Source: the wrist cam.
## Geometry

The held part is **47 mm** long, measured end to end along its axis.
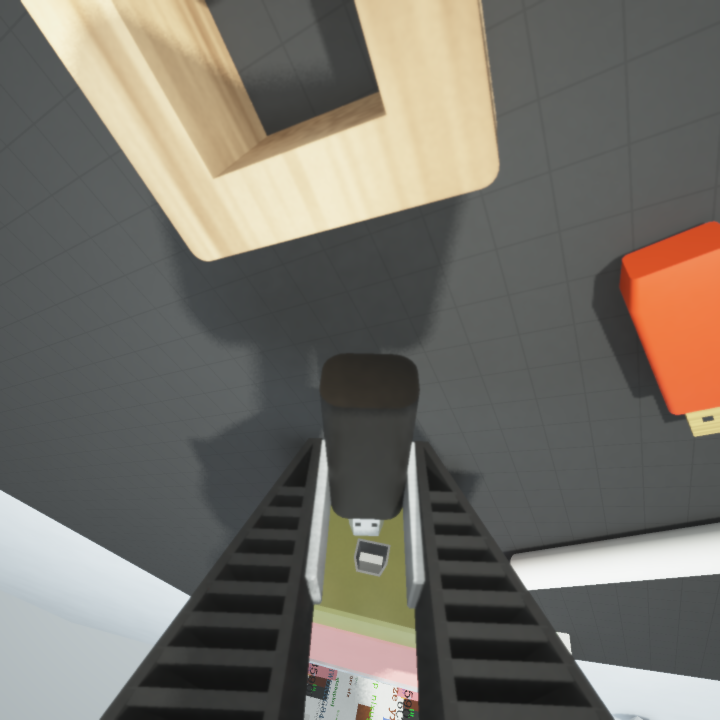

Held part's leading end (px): (366, 520)
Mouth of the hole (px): (371, 557)
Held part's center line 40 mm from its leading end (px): (369, 408)
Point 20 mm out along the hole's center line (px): (369, 526)
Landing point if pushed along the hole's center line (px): (369, 560)
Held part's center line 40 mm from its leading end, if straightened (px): (358, 412)
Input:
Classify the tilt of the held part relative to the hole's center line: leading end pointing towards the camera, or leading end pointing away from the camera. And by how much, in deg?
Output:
Towards, 1°
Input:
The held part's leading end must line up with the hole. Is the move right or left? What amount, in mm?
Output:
Right, 0.6 mm
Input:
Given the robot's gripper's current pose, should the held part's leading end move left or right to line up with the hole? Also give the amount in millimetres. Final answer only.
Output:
Right, 0.6 mm
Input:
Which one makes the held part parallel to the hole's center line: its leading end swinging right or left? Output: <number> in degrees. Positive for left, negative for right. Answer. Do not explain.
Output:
-3
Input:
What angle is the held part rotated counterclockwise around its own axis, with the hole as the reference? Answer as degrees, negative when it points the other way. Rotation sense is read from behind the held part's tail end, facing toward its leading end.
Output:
+11
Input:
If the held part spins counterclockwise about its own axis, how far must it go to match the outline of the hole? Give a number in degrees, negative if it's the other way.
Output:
-11
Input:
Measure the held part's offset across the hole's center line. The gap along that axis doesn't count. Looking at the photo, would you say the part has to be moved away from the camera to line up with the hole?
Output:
Yes
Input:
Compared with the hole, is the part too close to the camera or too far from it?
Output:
Too close
